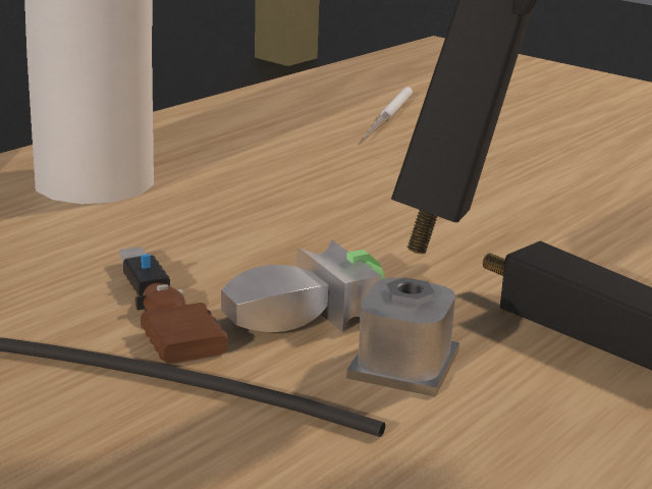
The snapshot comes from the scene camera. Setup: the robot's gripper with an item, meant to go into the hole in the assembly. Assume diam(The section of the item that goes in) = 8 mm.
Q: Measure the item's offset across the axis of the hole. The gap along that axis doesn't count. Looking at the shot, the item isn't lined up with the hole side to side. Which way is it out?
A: Right

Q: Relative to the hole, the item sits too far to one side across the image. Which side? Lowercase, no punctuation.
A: right

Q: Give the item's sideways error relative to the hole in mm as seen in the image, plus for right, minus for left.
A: +1.2 mm

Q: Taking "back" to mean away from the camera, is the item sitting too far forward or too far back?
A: too far forward

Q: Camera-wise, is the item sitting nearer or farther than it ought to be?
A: nearer

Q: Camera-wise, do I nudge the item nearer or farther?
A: farther

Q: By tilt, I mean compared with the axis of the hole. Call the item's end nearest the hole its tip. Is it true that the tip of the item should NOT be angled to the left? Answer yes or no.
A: yes

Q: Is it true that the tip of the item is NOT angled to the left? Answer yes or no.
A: no

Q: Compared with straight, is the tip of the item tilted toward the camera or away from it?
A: The tip is tilted 6° toward the camera.
